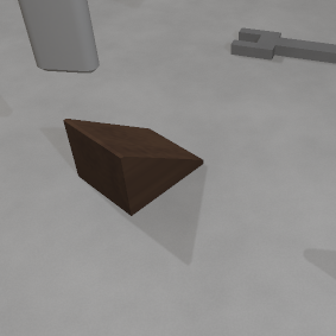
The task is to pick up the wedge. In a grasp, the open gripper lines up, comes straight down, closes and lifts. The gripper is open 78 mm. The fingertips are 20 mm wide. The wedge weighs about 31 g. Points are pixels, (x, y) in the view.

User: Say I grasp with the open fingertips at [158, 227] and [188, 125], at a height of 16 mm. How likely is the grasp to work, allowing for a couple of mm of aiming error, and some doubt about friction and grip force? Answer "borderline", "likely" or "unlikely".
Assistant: unlikely
